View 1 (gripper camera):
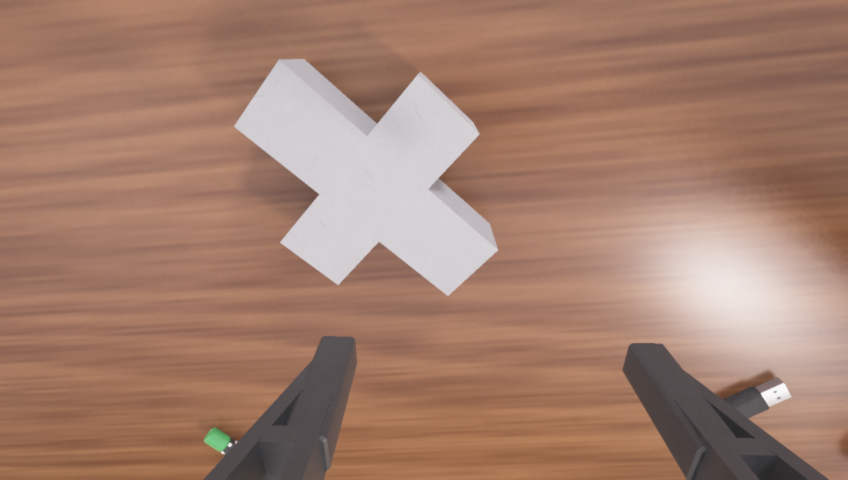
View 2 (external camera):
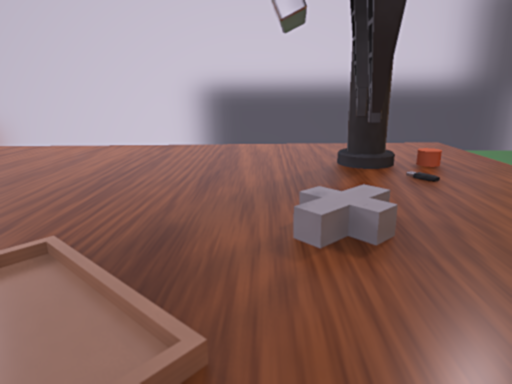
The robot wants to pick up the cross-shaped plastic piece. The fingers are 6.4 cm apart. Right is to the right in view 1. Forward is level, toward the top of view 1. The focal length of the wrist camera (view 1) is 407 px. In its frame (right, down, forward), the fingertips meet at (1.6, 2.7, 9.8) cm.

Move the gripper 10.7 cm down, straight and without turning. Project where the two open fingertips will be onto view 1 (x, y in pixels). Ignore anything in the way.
(396, 203) and (530, 205)

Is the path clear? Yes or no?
No

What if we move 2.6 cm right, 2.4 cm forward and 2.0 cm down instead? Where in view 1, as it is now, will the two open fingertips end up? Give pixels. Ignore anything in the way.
(463, 227) and (713, 231)

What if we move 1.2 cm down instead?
(364, 321) and (605, 326)

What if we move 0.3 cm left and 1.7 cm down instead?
(357, 310) and (587, 315)

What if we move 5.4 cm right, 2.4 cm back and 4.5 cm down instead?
(530, 324) and (710, 327)

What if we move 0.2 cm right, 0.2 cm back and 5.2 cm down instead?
(387, 259) and (566, 262)

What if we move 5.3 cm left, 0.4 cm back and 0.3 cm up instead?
(138, 366) and (402, 372)

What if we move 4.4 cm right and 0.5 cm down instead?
(536, 341) and (798, 347)
